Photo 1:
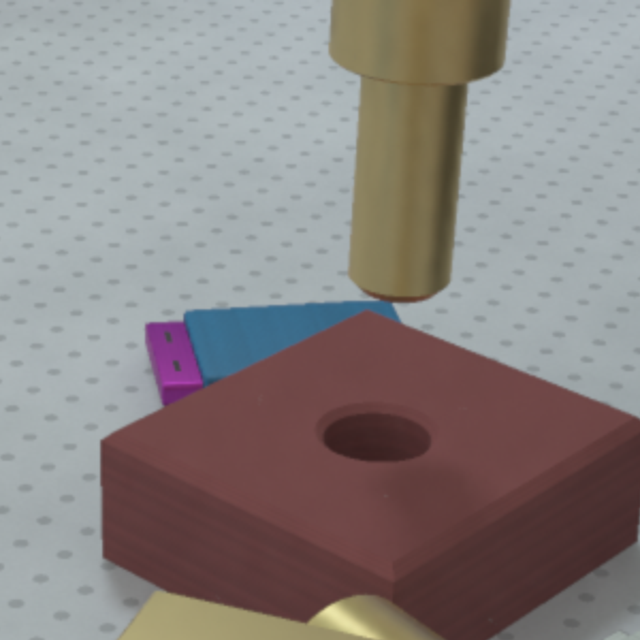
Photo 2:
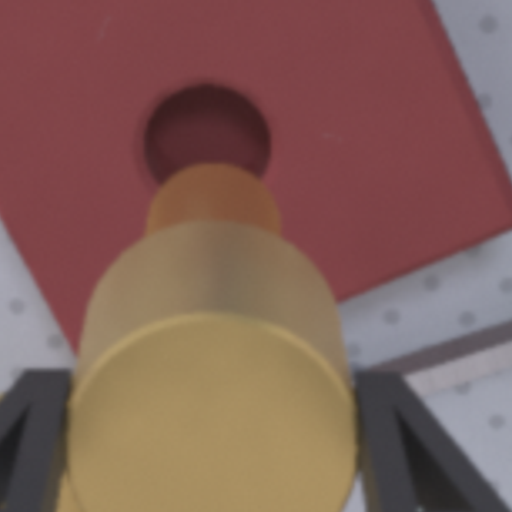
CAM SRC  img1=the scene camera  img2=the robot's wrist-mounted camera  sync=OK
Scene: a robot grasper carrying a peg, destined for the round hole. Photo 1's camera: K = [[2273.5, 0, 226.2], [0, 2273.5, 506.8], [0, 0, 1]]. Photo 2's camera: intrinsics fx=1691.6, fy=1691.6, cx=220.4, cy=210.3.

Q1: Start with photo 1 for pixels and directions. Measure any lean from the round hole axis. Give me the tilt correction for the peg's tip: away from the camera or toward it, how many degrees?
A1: Away from the camera, 2°
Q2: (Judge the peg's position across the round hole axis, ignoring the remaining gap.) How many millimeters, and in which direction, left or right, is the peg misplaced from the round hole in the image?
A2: 2.1 mm, right
